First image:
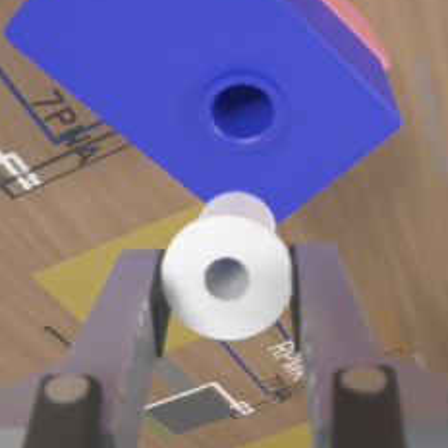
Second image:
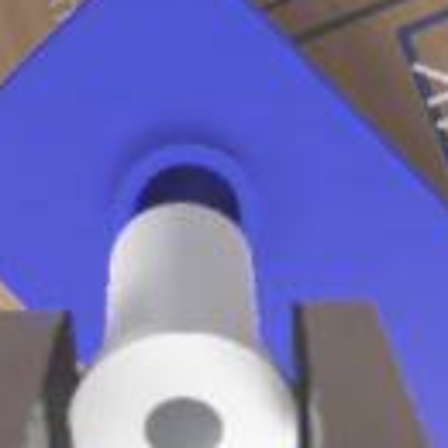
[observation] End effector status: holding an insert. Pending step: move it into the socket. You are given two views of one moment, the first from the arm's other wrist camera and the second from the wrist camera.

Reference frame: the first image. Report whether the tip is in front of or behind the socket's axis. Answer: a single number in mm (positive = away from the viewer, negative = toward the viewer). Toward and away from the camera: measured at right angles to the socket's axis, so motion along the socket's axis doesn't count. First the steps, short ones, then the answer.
Tip at [236, 230], socket at [242, 113]
Gap along the axis ≈ 46.6 mm
Pushed straight in, it lands at [240, 111]
Its miss has a component of 2.6 px toward the viewer
Scale that way ≈ 3.75 px/mm
Offset = 2.6 / 3.75 = 0.7 mm
Answer: -0.7
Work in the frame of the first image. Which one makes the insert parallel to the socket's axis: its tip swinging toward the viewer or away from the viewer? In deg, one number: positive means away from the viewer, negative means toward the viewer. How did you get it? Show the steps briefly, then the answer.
Tip at [236, 230]
20 mm back along its center line: [229, 262]
If it were straight, that would be at [234, 304]
The difference has a component of 35.2 px toward the viewer
At about 4.71 px/mm, that's 35.2 / 4.71 = 7.5 mm
Its tail end leans asin(7.5 / 20) = 22° that way, so its tip points away from the viewer
Answer: -22
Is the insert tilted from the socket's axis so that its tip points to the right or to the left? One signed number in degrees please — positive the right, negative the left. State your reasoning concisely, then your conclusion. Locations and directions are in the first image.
Tip at [236, 230]
20 mm back along its center line: [229, 262]
If it were straight, that would be at [234, 304]
The difference has a component of 5.3 px to the left
At about 6.25 px/mm, that's 5.3 / 6.25 = 0.8 mm
Its tail end leans asin(0.8 / 20) = 2° that way, so its tip points to the right
Answer: 2
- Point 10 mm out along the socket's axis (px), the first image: [241, 134]
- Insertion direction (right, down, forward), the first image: [-0.01, -0.54, 0.84]
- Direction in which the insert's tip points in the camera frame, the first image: [0.02, -0.18, 0.98]
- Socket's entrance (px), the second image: [187, 217]
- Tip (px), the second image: [181, 266]
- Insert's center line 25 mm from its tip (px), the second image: [183, 408]
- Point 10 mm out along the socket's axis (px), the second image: [185, 224]
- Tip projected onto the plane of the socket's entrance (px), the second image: [191, 222]
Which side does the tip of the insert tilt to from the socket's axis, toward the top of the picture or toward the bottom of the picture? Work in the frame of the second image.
Up
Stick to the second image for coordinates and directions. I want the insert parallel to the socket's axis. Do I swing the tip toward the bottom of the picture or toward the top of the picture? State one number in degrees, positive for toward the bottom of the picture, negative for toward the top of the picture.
22
